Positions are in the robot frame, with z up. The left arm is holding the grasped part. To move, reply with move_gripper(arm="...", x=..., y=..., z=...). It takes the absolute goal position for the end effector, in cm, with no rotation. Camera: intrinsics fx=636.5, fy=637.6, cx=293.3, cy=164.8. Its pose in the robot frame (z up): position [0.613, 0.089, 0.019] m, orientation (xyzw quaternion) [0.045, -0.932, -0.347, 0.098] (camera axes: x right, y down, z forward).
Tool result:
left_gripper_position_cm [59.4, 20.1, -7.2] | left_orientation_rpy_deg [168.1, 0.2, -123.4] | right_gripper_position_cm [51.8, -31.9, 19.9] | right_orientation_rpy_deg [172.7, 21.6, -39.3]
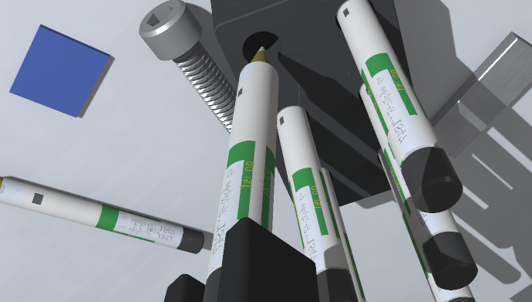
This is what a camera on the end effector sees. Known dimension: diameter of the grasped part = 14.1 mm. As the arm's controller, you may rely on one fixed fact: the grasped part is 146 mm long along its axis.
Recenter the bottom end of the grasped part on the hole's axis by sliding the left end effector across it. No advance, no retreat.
move_gripper(arm="left", x=59.3, y=20.4, z=-7.2)
